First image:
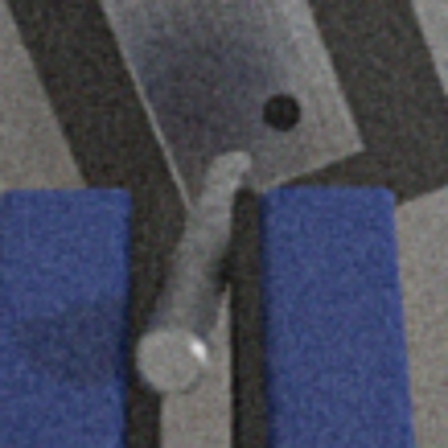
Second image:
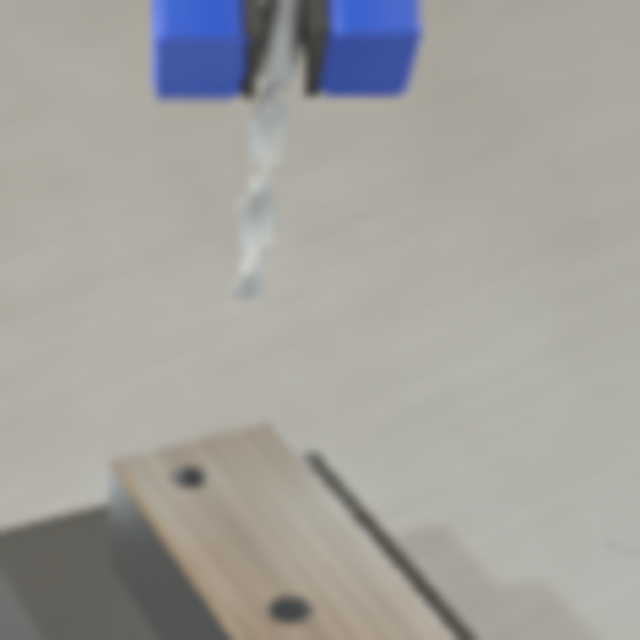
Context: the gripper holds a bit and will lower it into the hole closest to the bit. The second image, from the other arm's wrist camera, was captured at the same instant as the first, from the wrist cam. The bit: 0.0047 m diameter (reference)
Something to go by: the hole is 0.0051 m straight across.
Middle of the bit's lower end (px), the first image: (232, 164)
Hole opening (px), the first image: (282, 112)
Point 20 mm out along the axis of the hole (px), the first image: (294, 147)
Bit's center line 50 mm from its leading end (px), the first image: (178, 342)
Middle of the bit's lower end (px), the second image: (246, 295)
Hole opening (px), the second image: (189, 477)
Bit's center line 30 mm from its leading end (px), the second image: (275, 76)
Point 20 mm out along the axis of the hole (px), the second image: (188, 349)
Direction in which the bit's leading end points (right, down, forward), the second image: [-0.07, 0.83, 0.55]
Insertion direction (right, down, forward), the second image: [0.03, 0.83, 0.56]
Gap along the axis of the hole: 27.8 mm
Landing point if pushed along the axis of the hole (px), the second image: (244, 476)
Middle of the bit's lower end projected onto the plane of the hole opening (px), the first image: (225, 112)

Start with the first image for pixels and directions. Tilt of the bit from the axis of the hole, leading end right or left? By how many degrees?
Right, 6.0°

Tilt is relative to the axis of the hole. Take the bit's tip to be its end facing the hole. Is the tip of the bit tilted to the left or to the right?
The tip is tilted to the right.

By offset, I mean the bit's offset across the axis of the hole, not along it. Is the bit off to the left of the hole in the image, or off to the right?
It's off to the left.

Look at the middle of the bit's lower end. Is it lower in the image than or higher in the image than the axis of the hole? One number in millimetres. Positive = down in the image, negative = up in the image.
0.0
